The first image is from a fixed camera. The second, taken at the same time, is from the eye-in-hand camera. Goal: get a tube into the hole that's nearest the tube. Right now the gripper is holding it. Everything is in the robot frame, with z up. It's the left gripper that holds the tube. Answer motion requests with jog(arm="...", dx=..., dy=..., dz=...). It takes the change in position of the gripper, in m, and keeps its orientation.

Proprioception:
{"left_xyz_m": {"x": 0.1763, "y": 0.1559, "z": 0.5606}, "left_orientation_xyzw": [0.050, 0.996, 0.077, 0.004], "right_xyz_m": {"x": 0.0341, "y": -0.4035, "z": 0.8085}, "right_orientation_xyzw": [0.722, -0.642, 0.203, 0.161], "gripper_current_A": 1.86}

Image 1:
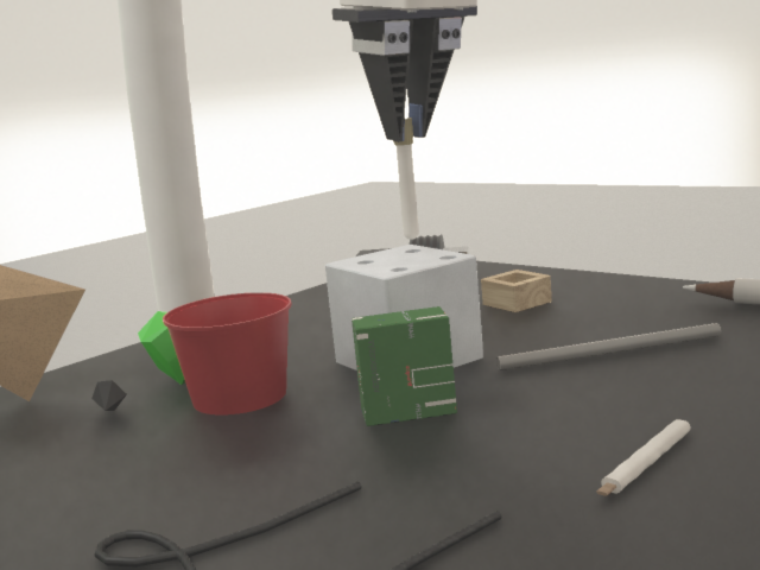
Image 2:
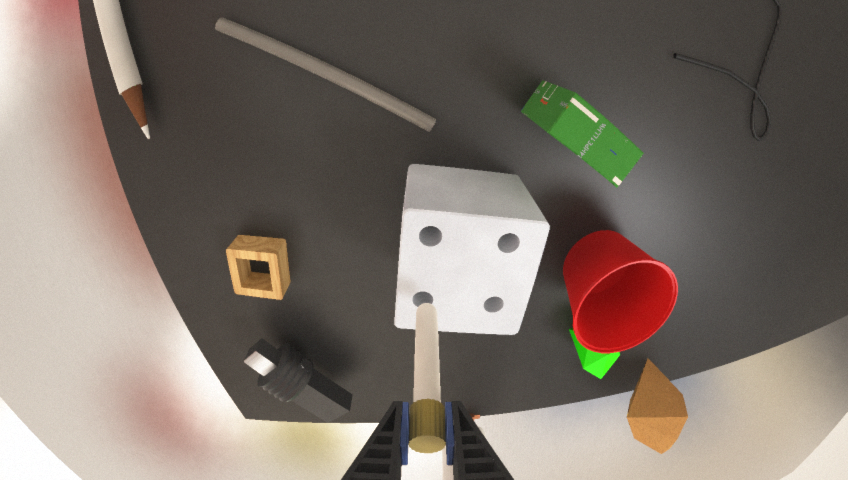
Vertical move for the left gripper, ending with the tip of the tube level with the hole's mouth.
jog(arm="left", dx=0.0000, dy=0.0000, dz=-0.0077)
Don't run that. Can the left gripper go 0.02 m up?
jog(arm="left", dx=0.0000, dy=0.0000, dz=0.0200)
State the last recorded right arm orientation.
[0.722, -0.642, 0.203, 0.161]
